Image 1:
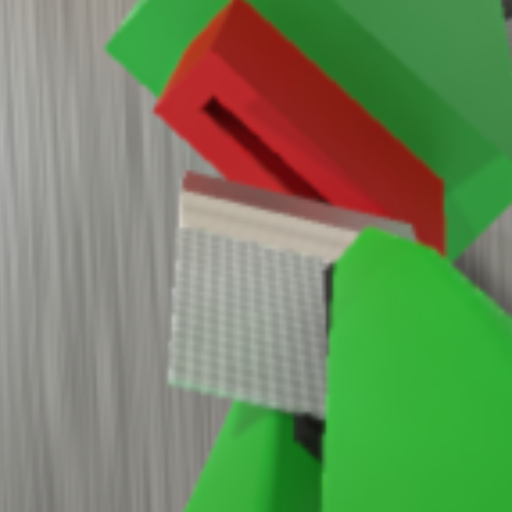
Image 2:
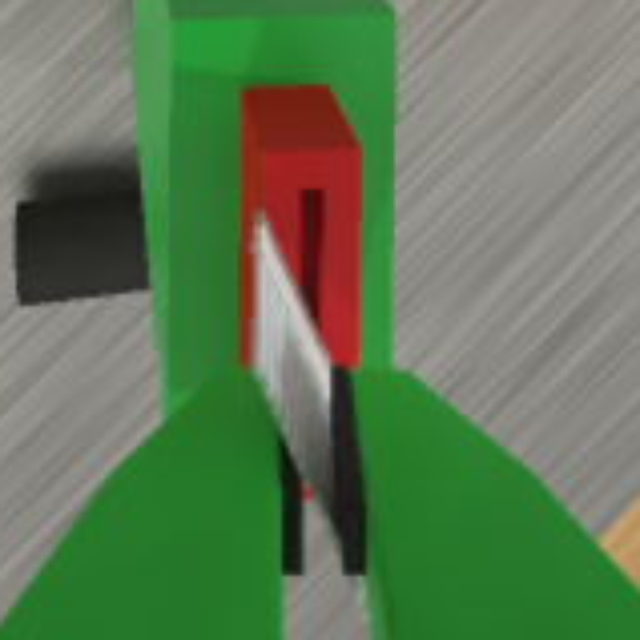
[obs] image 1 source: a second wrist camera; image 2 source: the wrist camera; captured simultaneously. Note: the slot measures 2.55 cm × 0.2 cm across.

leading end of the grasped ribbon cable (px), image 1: [297, 201]
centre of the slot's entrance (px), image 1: [297, 187]
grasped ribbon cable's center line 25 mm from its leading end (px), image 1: [319, 369]
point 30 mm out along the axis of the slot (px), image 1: [250, 396]
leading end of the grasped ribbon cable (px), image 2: [314, 336]
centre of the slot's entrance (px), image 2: [309, 325]
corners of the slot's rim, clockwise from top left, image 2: [301, 191], [322, 190], [318, 458], [297, 460]
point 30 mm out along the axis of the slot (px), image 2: [387, 571]
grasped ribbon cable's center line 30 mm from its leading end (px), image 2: [332, 535]
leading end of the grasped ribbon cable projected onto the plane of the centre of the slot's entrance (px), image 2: [309, 321]
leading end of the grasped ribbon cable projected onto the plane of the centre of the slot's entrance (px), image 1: [299, 189]
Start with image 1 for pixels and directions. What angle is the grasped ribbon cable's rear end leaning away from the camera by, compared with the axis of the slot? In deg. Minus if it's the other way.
-3
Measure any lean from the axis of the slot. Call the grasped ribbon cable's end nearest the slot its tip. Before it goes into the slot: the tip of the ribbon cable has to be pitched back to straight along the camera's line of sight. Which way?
Toward the lens
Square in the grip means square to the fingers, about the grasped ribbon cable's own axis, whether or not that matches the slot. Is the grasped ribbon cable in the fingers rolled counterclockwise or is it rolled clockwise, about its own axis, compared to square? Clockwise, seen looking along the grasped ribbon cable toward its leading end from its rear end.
counterclockwise
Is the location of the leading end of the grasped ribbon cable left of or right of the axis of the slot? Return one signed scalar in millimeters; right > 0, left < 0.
0.3
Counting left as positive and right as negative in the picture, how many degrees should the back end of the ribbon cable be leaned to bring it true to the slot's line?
11°
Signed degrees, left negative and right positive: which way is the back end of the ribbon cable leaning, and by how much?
+11°
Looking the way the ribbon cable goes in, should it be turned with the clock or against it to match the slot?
With it
